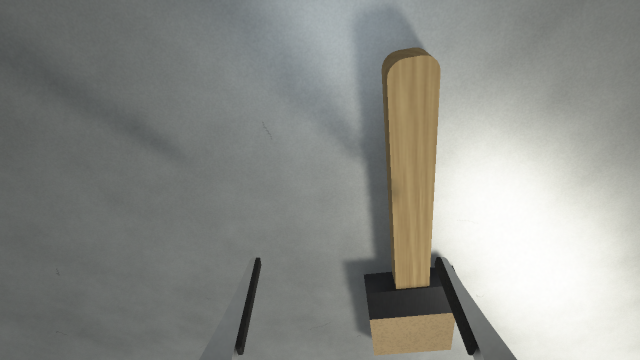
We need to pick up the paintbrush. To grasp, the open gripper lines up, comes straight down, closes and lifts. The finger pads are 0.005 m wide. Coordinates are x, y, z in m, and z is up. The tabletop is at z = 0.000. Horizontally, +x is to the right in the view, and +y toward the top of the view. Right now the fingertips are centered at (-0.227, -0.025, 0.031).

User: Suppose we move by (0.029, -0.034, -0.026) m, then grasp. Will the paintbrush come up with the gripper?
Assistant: Yes.
